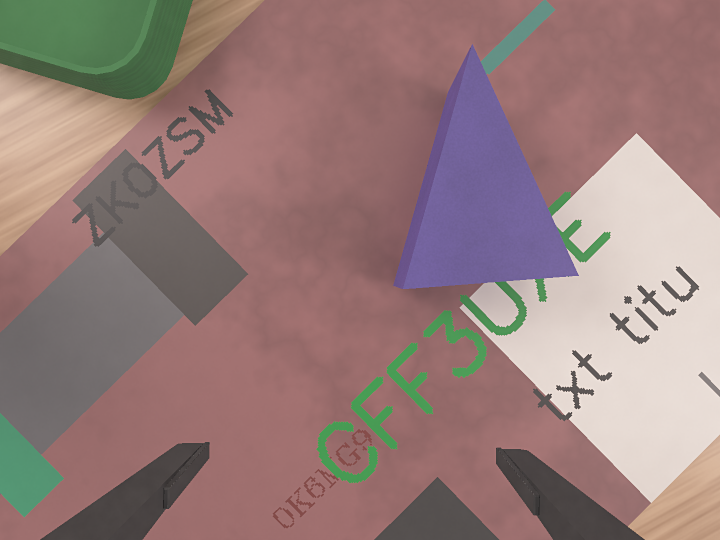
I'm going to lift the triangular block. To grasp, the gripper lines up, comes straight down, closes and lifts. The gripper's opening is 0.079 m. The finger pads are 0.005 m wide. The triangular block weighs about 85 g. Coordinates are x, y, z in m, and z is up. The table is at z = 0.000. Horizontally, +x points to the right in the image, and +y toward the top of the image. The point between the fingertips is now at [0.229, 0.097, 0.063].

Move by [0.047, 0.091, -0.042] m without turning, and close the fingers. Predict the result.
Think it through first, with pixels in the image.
Open fingertips: [374, 163] and [576, 168]
Their height above the table: 0.021 m
Way in: clear.
The fingers overlap it by 0.015 m from their tips.
Width at the pads: 0.029 m
Once gripped, the pads press on it about 20° from head-on.
Weight: about 85 g
Center of mass: [469, 210], 0.017 m horizontally from the middle of where it's gripped
The pads can hold that.
Answer: It's held firmly, and lifts cleanly.
